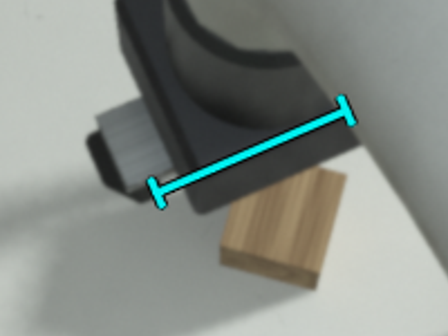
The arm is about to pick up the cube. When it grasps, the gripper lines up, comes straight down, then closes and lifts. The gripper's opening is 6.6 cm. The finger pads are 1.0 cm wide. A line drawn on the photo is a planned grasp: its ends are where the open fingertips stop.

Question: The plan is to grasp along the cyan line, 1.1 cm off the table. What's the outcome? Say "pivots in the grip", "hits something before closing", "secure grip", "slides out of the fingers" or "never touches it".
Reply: slides out of the fingers
